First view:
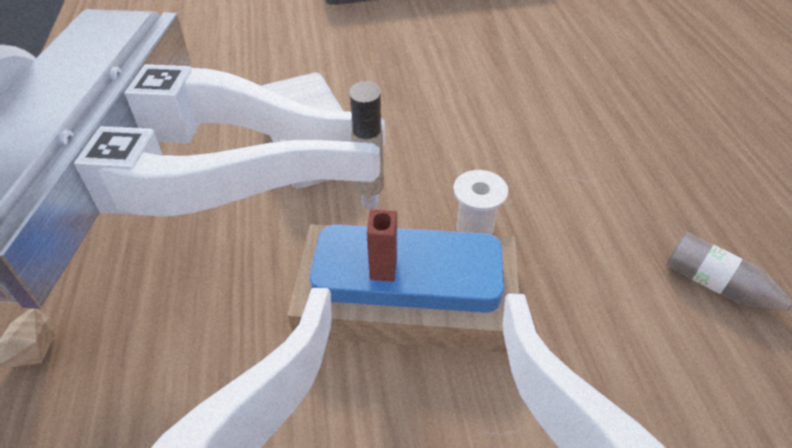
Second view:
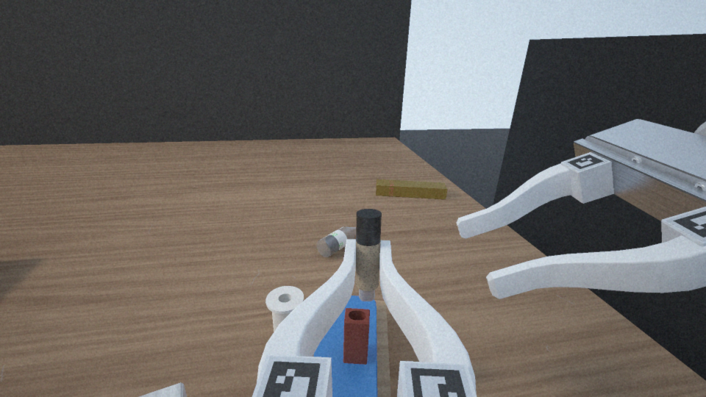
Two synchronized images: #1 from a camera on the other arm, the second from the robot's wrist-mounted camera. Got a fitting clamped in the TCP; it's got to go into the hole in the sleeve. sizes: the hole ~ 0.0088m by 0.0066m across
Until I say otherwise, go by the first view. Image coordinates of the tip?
[370, 202]

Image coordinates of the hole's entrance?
[381, 221]

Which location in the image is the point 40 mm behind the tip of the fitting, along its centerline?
[365, 105]

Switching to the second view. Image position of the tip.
[366, 298]

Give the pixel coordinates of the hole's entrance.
[357, 315]

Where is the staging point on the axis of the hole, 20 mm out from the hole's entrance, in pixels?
[358, 283]

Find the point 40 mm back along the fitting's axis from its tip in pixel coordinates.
[368, 223]

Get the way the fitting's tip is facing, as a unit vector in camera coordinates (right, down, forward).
[0.00, 0.91, 0.41]

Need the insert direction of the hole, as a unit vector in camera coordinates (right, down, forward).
[-0.03, 0.91, 0.41]

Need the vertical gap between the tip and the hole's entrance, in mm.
14 mm

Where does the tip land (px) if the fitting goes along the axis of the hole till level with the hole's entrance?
[365, 320]

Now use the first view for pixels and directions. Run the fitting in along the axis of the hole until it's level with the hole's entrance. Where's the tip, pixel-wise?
[371, 229]

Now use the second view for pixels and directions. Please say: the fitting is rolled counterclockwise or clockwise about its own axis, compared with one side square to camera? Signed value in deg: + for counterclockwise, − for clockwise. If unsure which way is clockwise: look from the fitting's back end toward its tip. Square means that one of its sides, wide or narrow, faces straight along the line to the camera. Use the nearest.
4

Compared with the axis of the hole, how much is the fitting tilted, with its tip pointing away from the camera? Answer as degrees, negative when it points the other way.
0

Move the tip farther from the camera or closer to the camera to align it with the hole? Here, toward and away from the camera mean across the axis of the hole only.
Farther

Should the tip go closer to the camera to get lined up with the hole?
No

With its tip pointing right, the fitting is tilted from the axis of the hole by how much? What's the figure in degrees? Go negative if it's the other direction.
1

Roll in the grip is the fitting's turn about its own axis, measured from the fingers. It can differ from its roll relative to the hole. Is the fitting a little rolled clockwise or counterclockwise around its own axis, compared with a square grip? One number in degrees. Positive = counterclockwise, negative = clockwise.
4

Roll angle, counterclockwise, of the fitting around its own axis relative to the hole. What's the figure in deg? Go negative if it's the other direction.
4

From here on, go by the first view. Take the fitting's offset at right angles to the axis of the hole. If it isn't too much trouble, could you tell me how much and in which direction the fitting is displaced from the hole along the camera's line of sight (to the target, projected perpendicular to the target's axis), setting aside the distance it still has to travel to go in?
4 mm toward the camera
